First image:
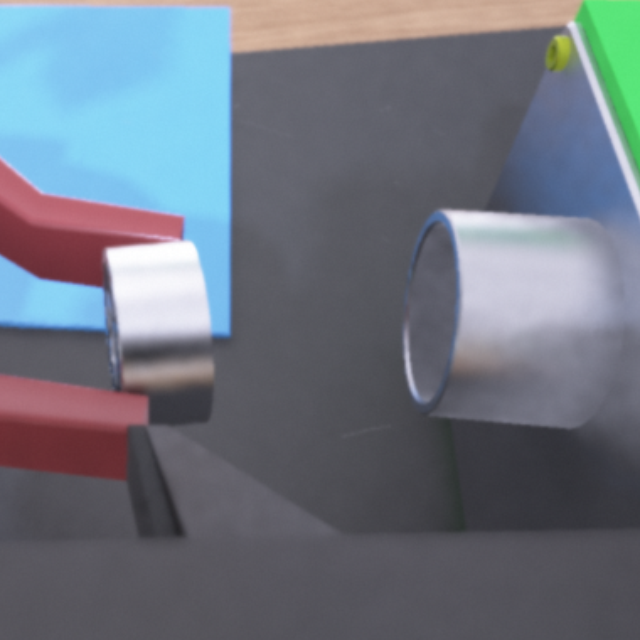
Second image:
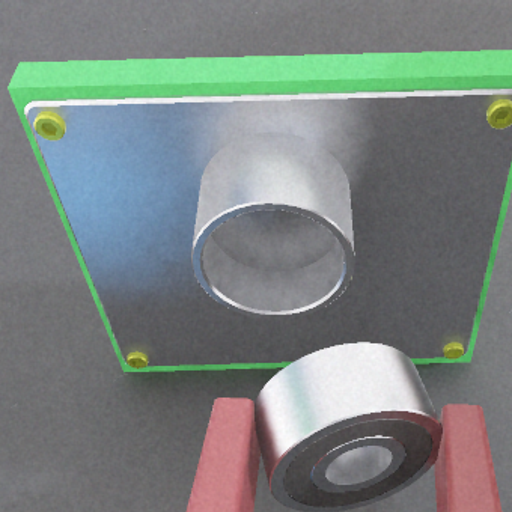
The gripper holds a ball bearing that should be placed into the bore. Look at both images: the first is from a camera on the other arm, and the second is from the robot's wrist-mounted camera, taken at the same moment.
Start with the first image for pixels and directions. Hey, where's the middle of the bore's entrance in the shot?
(427, 312)
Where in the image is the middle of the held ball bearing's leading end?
(194, 331)
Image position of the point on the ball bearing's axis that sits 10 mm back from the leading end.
(140, 336)
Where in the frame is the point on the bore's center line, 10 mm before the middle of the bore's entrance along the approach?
(373, 308)
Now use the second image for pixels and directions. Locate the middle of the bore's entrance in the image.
(273, 266)
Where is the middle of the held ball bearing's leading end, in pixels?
(336, 400)
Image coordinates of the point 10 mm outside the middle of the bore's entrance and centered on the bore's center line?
(272, 296)
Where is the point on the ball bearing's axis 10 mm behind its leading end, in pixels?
(351, 442)
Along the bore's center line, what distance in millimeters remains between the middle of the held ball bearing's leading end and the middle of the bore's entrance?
43.9 mm
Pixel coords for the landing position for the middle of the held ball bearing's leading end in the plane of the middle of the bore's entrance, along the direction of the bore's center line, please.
(330, 246)
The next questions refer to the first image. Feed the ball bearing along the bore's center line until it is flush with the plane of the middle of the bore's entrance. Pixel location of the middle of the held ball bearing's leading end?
(445, 351)
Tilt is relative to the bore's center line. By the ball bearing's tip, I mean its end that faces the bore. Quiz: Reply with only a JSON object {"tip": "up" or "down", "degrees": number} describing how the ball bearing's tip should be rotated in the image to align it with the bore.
{"tip": "down", "degrees": 10}
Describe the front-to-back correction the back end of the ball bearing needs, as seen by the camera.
Leaning away from the camera
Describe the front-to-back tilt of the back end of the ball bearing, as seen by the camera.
Leaning toward the camera
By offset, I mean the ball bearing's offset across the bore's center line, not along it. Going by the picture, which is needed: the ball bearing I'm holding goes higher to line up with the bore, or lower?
higher
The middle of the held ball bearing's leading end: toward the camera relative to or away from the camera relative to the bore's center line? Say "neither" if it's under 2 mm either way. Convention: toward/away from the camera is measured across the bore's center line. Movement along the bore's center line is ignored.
toward
